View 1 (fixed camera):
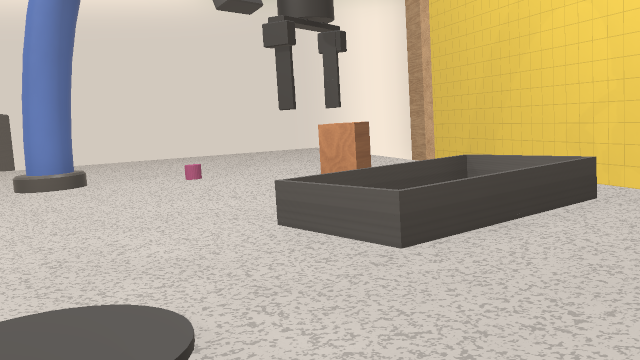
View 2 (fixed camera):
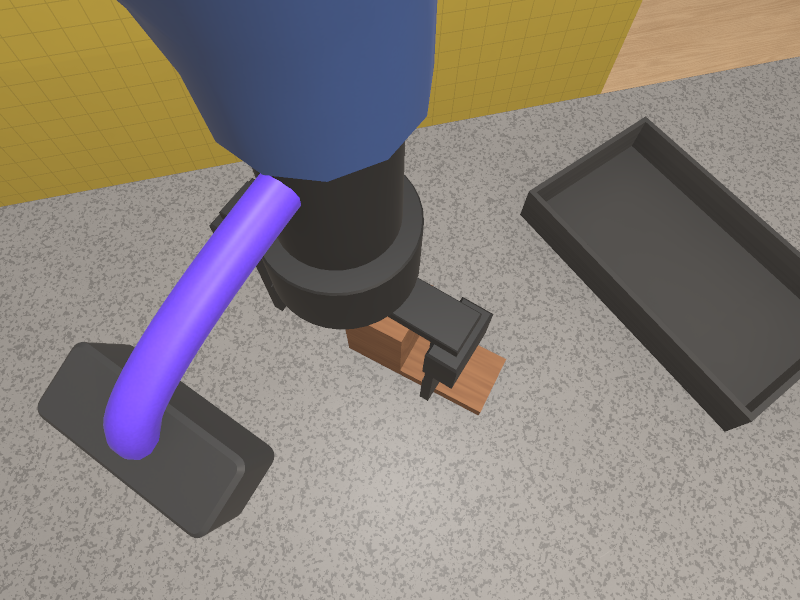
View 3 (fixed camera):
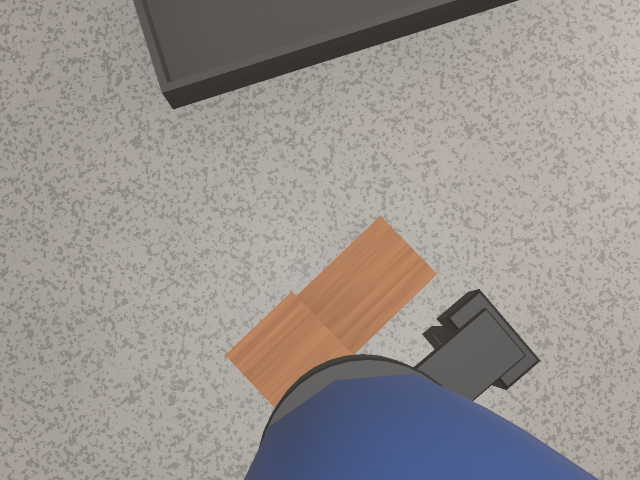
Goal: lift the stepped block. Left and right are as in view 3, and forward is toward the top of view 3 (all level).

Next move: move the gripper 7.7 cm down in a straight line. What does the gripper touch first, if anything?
Nothing
